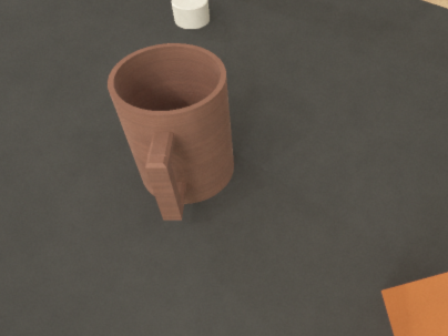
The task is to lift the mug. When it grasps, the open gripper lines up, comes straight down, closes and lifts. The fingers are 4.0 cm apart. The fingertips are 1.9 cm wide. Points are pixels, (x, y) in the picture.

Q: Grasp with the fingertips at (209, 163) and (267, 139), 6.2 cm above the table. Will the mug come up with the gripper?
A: No
